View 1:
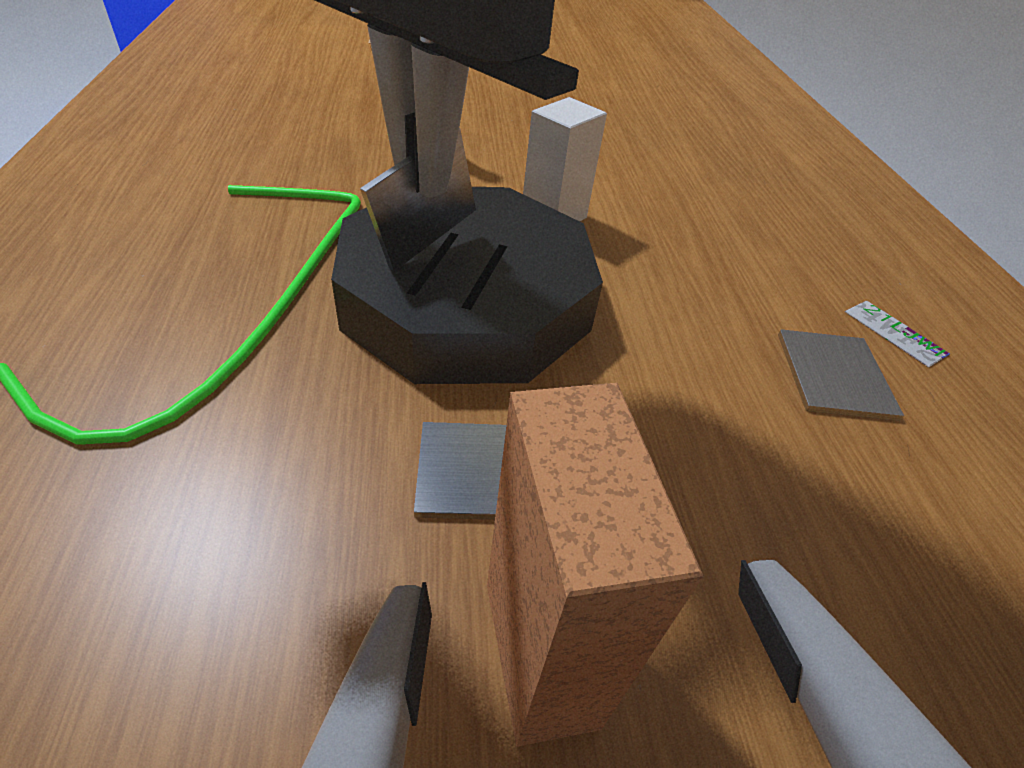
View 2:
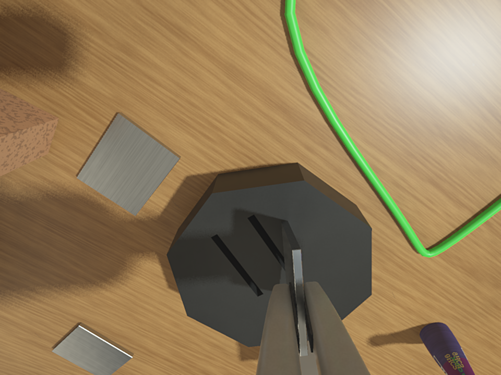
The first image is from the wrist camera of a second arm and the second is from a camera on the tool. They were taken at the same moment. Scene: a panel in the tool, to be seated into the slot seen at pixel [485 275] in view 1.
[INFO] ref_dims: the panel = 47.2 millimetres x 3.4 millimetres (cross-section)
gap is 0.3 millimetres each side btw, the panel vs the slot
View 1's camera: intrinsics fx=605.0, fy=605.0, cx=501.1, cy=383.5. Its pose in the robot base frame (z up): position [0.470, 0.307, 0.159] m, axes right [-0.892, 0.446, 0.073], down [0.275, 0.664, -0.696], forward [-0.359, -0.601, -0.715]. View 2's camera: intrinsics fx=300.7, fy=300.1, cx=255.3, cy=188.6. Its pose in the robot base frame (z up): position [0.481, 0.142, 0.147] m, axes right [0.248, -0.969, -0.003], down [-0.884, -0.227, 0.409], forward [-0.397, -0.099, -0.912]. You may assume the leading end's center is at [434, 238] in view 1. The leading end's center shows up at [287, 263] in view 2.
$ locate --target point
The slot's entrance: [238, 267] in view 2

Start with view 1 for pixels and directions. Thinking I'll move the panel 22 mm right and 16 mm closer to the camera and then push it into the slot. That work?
No. Tilt the panel's back end 12 deg right and 7 deg farther from the camera, pivoting on its leading end. Twist it 26 deg counterclockwise, as seen from its back end. Then make that move, and push it straight in.
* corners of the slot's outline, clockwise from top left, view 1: [499, 244], [507, 246], [470, 310], [460, 307]
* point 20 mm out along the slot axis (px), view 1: [488, 232]
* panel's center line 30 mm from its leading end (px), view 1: [417, 176]
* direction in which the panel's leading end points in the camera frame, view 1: [0.13, 0.59, 0.80]
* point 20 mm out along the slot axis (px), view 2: [236, 293]
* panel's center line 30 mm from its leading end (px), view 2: [297, 293]
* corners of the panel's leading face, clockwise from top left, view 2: [281, 221], [287, 220], [294, 304], [287, 304]
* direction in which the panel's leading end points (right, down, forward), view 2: [-0.03, -0.18, 0.98]
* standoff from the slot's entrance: 6 mm
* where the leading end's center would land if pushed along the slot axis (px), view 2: [286, 257]
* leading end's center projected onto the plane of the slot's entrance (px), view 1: [434, 250]
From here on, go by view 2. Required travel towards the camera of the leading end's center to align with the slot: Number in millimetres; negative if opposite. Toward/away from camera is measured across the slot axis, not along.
-6
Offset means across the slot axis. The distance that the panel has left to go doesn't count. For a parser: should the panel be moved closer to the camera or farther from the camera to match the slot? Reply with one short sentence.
It should be moved farther from the camera.
